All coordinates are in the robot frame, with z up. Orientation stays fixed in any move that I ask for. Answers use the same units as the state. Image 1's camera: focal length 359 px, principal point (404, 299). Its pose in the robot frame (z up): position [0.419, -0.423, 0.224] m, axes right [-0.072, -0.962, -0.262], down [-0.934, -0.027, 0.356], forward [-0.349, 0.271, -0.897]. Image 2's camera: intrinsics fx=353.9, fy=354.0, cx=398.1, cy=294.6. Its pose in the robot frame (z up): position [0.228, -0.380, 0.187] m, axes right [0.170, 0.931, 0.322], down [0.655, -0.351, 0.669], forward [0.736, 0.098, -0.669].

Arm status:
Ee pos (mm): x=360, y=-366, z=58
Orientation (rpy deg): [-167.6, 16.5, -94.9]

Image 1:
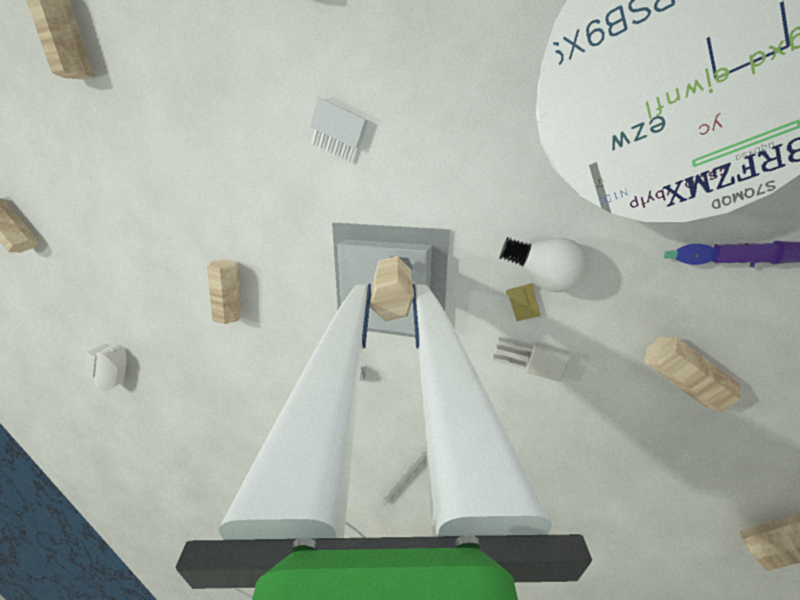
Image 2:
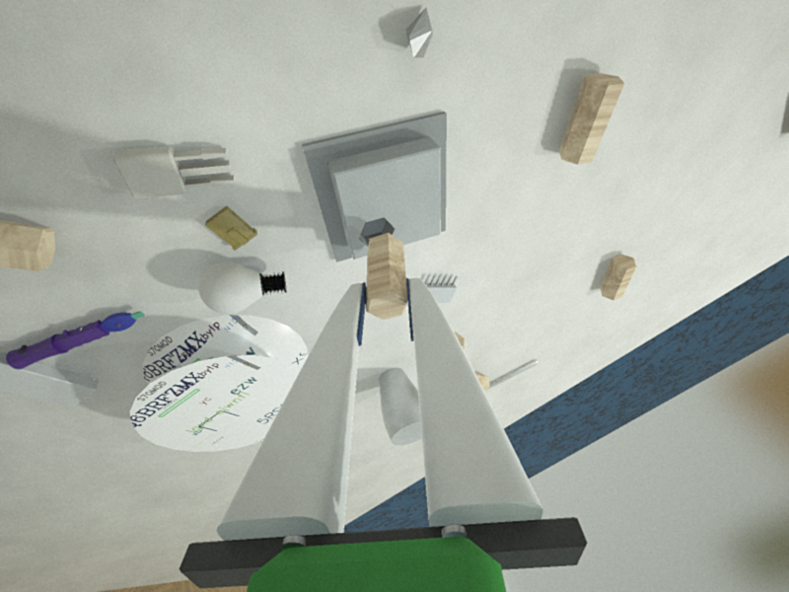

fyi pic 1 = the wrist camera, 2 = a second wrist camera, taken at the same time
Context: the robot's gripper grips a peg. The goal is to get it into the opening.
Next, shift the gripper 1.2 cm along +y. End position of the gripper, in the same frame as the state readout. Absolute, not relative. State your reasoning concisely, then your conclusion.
Now at x=360, y=-366, z=58
Move by x=0, y=12, z=0
x: 360 + 0 = 360
y: -366 + 12 = -354
z: 58 + 0 = 58
Answer: x=360, y=-354, z=58
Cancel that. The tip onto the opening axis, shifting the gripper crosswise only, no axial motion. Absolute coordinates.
x=357, y=-367, z=58
